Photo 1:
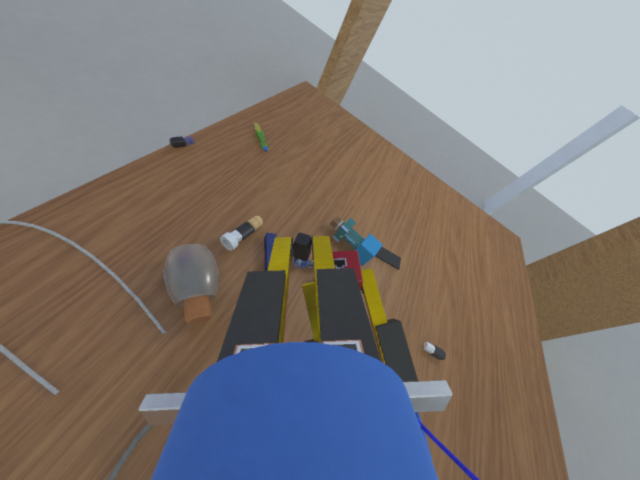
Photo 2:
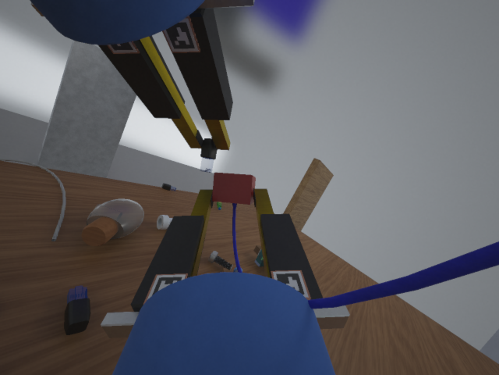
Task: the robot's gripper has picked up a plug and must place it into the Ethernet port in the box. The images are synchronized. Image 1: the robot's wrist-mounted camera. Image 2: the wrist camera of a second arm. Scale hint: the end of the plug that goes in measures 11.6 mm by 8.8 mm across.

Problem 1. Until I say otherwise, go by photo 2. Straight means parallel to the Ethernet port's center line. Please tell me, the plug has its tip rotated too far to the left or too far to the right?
Too far to the left.
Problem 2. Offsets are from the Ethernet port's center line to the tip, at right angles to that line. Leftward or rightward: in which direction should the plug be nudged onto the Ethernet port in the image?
Rightward
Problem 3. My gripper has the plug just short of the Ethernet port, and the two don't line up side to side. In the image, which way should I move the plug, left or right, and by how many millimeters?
Right, 34 mm
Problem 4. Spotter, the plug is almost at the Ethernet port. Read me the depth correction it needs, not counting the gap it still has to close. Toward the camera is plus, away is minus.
+9 mm
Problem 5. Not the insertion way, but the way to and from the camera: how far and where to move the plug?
9 mm closer to the camera
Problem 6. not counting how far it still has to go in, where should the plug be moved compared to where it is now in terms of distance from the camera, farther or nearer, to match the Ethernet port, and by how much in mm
nearer, 9 mm
